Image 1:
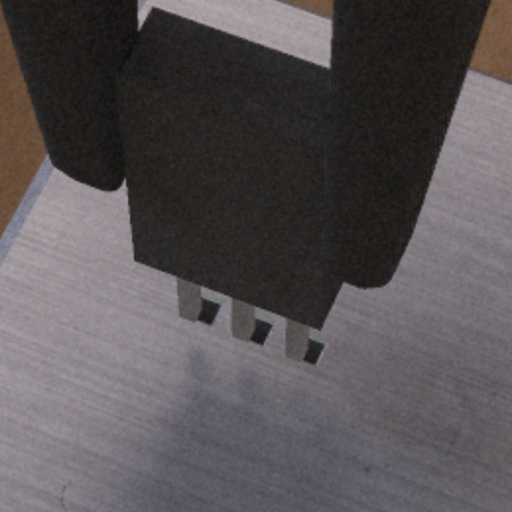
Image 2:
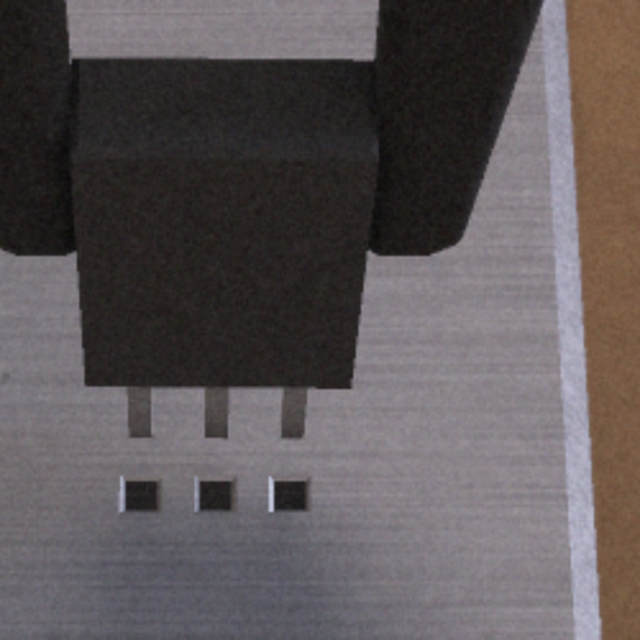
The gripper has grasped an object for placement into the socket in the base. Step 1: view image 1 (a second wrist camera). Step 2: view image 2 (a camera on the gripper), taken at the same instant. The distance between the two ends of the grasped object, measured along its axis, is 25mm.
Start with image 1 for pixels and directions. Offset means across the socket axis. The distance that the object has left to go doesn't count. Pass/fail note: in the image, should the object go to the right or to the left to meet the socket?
To the right

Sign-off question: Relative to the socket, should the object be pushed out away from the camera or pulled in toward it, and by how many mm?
Out away from the camera, 1.8 mm
